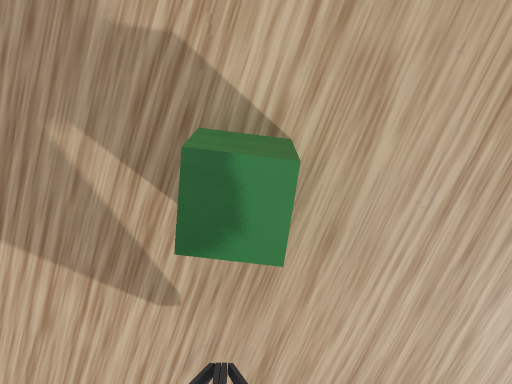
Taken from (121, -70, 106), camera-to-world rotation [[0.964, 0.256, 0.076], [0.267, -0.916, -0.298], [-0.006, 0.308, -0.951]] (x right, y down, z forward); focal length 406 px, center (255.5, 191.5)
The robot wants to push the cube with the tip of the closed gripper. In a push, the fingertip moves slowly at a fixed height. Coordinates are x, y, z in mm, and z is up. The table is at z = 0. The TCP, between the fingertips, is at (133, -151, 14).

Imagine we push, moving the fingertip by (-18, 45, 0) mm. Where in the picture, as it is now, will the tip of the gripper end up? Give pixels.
(192, 204)

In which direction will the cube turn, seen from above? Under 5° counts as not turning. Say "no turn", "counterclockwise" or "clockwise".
clockwise
